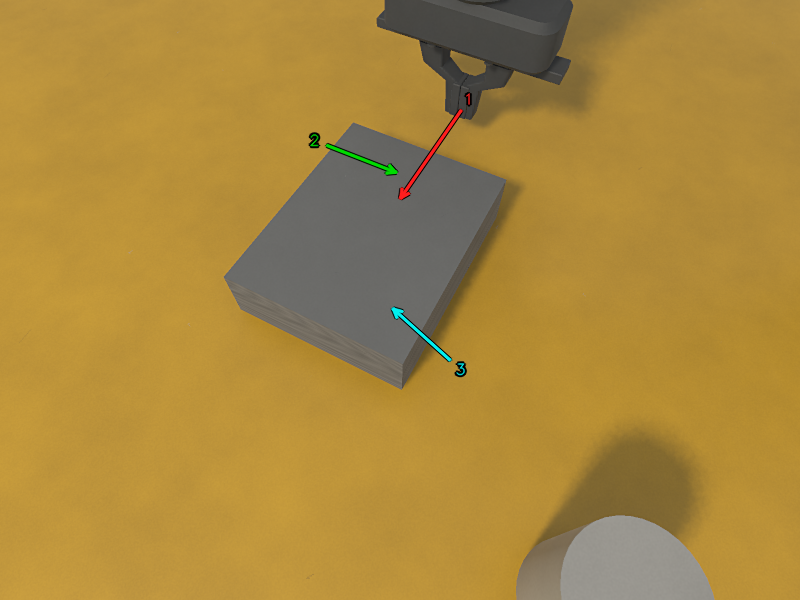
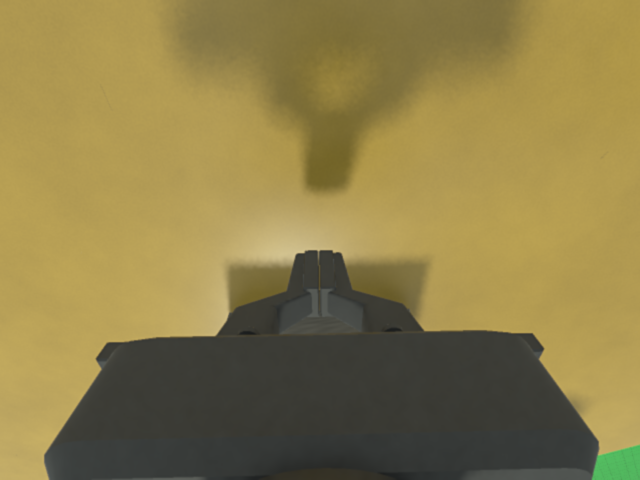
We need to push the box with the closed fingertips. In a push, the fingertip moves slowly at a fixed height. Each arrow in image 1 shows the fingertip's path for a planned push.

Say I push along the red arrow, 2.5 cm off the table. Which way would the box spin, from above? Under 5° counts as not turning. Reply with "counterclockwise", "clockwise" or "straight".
straight
